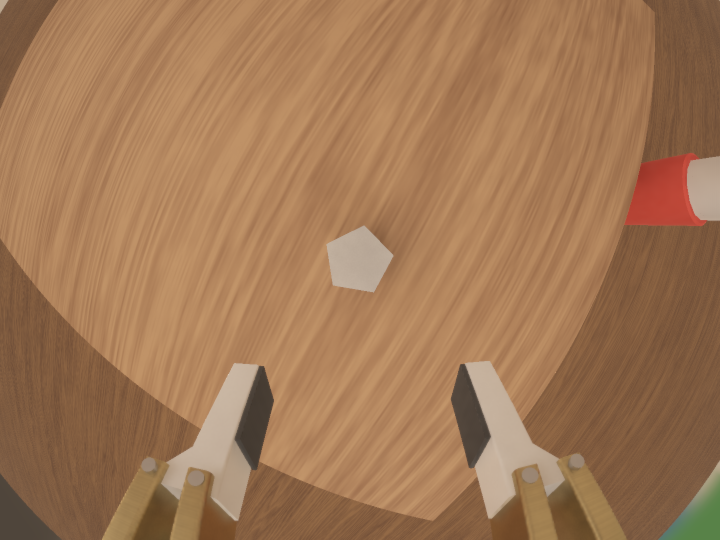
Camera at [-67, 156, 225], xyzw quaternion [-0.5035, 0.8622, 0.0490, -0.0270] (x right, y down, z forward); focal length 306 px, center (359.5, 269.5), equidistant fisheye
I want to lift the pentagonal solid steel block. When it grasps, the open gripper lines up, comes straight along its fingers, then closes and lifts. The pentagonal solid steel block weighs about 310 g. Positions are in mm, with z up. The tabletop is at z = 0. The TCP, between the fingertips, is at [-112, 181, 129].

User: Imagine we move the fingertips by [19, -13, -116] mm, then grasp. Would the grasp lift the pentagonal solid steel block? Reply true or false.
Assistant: true

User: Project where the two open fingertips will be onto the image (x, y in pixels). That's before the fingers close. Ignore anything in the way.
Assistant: [317, 277] and [411, 276]
